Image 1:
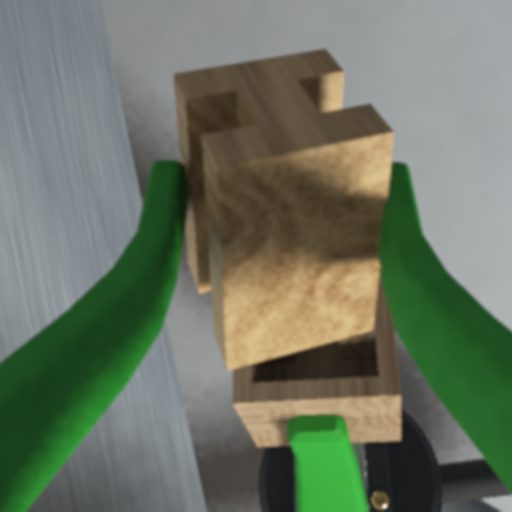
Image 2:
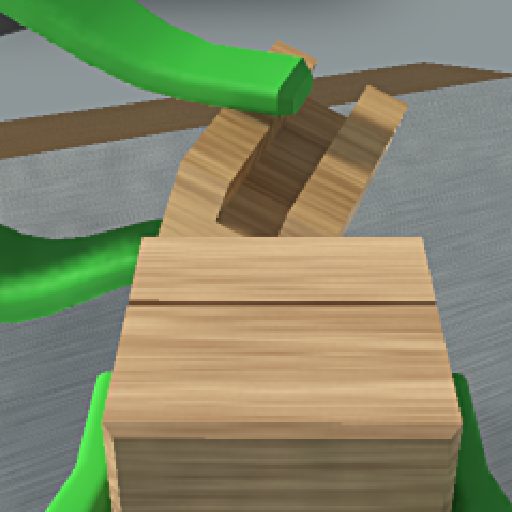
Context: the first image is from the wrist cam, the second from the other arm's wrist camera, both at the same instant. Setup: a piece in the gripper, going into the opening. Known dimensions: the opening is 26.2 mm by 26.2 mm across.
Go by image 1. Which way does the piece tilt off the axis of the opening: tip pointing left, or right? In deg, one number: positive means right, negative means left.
-12
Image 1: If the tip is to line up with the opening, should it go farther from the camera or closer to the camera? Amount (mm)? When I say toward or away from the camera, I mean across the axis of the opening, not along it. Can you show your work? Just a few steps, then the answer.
Image 1: tip at (276, 295), opening at (312, 318)
Image 2: tip at (235, 257), opening at (281, 349)
Let g be the gap along the axis, d the offset away from image 1's camera, and s the offset to the right in image 1
s ≈ -5.6 mm
In image 1 it looks 5.5 mm out along the axis: 0.38 g + 0.93 d + 0.04 s = 5.5
In image 2 it looks 14.6 mm out along the axis: 0.58 g - 0.18 d + 0.79 s = 14.6
Solving: g = 30.8 mm, d = -6.4 mm
Answer: farther, 6.4 mm
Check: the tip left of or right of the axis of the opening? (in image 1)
left
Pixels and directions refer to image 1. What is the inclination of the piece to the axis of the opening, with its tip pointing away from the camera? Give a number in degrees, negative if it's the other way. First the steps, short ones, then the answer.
Tip at (276, 295)
30 mm back along its center line: (277, 160)
If it were straight, that would be at (250, 214)
The difference has a component of 51.5 px farther from the camera
At about 5.56 px/mm, that's 51.5 / 5.56 = 9.3 mm
Its tail end leans asin(9.3 / 30) = 18° that way, so its tip points closer to the camera
Answer: -18
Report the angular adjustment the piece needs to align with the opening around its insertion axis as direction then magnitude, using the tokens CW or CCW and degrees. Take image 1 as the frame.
CW 20
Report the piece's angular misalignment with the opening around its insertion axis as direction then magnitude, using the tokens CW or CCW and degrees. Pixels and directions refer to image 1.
CCW 20
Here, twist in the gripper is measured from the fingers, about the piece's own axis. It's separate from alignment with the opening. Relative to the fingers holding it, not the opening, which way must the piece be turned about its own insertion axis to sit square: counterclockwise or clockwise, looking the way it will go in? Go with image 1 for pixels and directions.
Clockwise
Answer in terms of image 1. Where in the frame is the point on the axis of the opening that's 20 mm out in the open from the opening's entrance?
(303, 280)
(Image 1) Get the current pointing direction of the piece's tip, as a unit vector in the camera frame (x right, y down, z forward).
[-0.01, 0.82, 0.57]
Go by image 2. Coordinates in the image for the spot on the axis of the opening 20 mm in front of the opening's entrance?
(282, 271)
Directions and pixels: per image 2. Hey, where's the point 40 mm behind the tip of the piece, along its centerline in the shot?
(317, 131)
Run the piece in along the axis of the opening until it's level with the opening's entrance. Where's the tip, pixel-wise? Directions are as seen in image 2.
(226, 374)
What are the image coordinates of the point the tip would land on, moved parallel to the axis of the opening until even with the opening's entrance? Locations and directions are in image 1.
(294, 353)
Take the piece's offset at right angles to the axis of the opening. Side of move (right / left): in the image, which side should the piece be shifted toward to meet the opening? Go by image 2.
Right
